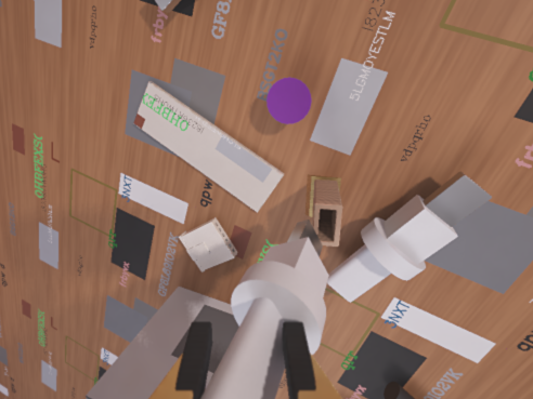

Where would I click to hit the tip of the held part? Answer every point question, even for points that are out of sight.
(310, 233)
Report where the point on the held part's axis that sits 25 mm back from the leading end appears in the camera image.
(295, 267)
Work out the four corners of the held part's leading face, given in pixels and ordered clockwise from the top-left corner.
(297, 222), (308, 219), (322, 245), (311, 247)
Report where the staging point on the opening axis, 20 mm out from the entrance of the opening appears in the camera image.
(328, 250)
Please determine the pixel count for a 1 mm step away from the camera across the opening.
2.0
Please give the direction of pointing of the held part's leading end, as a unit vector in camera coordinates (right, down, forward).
[0.39, -0.37, 0.84]
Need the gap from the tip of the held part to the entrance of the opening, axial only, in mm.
1
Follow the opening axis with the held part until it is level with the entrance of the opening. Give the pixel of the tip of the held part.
(310, 232)
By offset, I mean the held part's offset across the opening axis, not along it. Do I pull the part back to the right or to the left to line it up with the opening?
right
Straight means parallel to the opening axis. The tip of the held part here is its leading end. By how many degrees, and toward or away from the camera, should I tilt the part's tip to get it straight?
3 degrees, away from the camera.
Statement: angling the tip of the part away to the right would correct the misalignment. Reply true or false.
false
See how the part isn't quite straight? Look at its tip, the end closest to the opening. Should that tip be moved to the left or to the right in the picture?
Left
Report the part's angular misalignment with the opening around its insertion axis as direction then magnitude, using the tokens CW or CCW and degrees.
CCW 29
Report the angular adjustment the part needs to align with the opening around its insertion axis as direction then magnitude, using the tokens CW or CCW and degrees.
CW 29
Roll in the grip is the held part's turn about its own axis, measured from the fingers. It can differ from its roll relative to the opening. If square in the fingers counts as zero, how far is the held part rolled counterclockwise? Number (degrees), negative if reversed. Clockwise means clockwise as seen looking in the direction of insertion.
+31
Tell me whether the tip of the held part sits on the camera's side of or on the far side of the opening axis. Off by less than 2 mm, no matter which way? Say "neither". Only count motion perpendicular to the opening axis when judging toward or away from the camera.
far side
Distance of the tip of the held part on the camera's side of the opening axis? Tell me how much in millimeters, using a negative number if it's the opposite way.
-4
